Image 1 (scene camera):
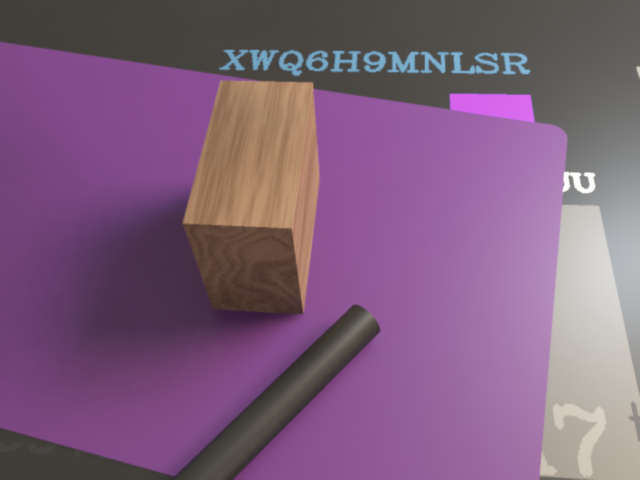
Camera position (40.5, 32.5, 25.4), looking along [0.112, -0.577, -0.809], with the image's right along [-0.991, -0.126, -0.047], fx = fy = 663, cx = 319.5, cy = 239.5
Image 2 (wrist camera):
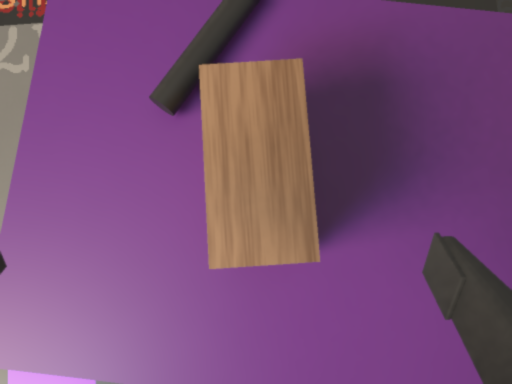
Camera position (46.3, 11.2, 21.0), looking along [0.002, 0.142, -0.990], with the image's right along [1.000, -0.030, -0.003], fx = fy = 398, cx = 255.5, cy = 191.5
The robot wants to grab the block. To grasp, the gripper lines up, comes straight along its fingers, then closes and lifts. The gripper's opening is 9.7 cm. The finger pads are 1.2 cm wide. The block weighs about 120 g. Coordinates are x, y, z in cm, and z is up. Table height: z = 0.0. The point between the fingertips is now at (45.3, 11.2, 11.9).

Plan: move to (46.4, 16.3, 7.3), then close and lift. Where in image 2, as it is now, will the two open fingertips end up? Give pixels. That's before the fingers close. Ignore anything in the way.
(121, 103) and (392, 107)

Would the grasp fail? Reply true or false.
true

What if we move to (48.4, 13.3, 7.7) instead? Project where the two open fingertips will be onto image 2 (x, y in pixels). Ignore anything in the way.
(176, 181) and (462, 185)

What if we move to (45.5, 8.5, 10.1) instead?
(48, 348) and (417, 354)

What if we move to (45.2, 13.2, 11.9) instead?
(2, 159) and (417, 165)

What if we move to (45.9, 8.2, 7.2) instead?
(104, 337) and (395, 342)
